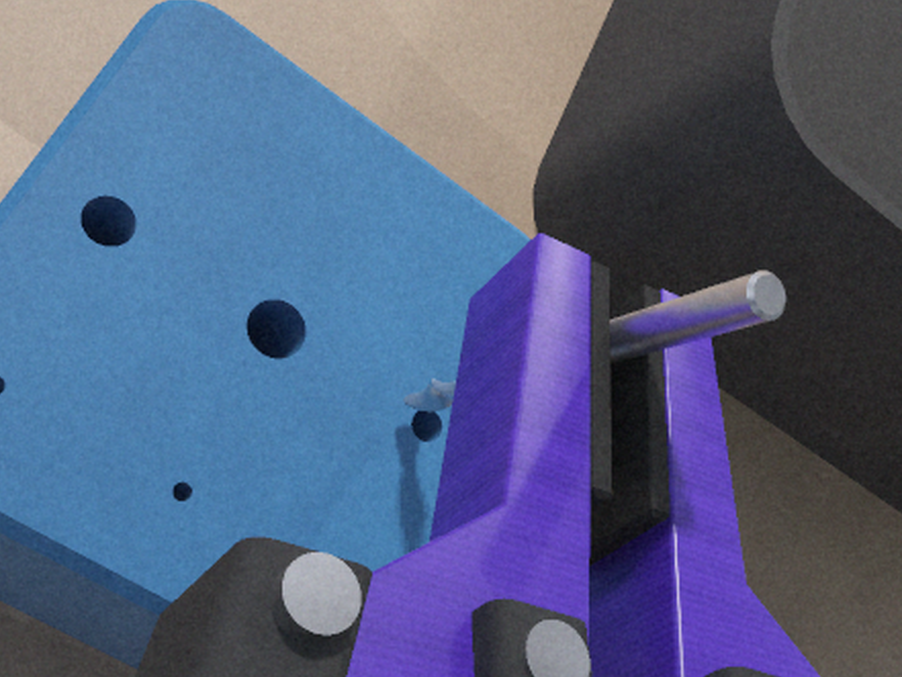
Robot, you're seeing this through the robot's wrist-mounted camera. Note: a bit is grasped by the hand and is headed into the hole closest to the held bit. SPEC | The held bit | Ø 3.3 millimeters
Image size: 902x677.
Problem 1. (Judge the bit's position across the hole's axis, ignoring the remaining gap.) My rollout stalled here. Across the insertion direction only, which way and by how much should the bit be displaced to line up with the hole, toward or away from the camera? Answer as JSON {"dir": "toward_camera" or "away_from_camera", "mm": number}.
{"dir": "away_from_camera", "mm": 1.5}
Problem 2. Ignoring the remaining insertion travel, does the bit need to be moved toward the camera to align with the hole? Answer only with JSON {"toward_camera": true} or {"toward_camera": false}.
{"toward_camera": false}
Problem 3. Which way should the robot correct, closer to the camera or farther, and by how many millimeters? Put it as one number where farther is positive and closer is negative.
+1.5 mm
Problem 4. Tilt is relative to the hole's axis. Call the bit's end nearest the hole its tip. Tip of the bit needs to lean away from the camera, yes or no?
No
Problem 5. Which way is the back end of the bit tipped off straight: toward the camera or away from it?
The back end is tipped toward the camera.
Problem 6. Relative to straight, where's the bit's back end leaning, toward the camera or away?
It's leaning toward the camera.
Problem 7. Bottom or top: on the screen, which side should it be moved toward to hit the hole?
bottom
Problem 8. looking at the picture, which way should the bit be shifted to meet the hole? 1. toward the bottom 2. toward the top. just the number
1
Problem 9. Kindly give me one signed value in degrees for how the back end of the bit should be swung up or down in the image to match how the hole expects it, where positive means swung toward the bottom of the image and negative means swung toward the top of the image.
-3°
